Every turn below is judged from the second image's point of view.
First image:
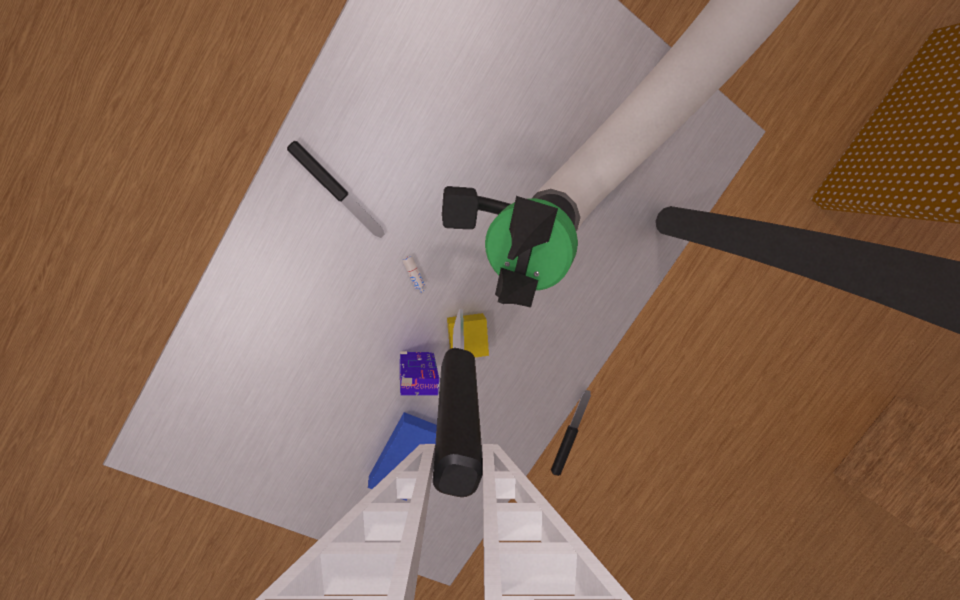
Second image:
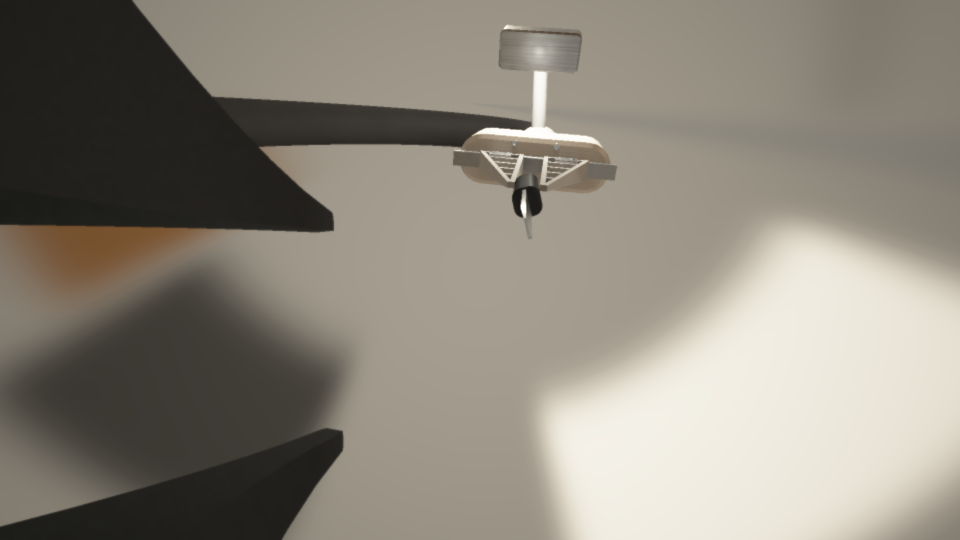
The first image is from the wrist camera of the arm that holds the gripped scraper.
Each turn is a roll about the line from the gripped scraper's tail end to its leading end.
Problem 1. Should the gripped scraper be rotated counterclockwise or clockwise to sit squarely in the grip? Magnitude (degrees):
Clockwise, 17.9°
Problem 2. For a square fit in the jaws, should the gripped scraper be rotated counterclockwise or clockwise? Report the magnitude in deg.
Clockwise, 17.9°
